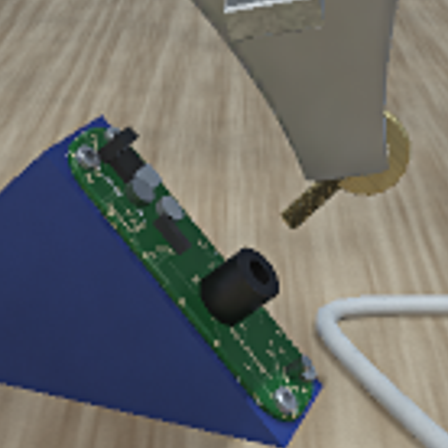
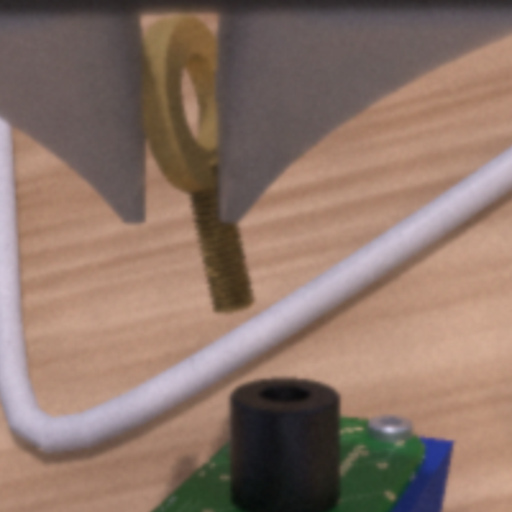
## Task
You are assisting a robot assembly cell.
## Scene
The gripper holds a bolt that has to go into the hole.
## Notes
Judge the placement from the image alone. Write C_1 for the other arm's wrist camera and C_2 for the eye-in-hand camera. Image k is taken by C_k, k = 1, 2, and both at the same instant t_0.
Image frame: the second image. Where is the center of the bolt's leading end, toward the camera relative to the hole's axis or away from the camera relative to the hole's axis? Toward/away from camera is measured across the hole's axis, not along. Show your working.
The second image: leading end at (234, 307), hole at (284, 393)
The first image: leading end at (288, 221), hole at (259, 271)
Let g be the gap along the axis, d the offset away from the second image's camera, and s the offset to the right in the second image
s ≈ -5.7 mm
In the second image it looks 9.6 mm out along the axis: 0.95 g + 0.32 d + 0.01 s = 9.6
In the first image it looks -5.1 mm across the axis (down is positive): 0.89 d + 0.45 s = -5.1
Solving: g = 11.1 mm, d = -2.8 mm
Answer: Toward
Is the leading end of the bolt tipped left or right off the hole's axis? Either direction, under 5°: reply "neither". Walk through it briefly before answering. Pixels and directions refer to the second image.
Leading end at (234, 307)
30 mm back along its center line: (177, 41)
If it were straight, that would be at (231, 35)
The difference has a component of 54.1 px left
At about 9.35 px/mm, that's 54.1 / 9.35 = 5.8 mm
Its rear end leans asin(5.8 / 30) = 11° that way, so its leading end points right
Answer: Right
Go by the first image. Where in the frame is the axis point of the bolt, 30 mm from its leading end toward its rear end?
(387, 128)
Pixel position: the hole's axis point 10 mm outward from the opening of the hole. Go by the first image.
(292, 248)
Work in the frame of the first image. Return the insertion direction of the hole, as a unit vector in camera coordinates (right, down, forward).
[-0.65, 0.57, 0.50]
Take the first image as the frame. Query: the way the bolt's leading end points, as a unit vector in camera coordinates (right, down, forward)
[-0.66, 0.67, 0.34]
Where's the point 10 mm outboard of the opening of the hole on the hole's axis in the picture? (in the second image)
(284, 309)
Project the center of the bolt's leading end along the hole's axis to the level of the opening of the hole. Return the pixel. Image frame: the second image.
(235, 401)
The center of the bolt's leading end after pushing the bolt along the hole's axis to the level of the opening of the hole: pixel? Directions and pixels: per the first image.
(253, 247)
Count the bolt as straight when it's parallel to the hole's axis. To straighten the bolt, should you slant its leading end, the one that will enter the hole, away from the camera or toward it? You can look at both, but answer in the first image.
away
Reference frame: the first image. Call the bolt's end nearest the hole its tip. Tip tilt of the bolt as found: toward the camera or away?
As found, the tip is tilted 10° toward the camera.
